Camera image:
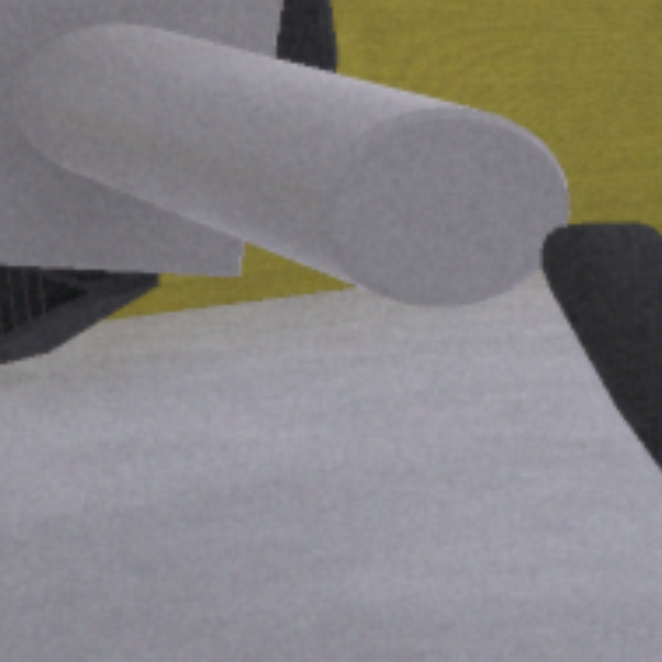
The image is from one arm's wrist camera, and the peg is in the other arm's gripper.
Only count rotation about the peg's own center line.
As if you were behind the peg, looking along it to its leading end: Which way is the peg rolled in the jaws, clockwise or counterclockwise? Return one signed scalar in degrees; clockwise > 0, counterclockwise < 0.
-16
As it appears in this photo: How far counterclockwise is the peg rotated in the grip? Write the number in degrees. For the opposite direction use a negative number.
-16
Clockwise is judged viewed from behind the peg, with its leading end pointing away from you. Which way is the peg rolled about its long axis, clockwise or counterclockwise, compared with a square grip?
counterclockwise
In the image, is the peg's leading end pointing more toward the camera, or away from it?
toward
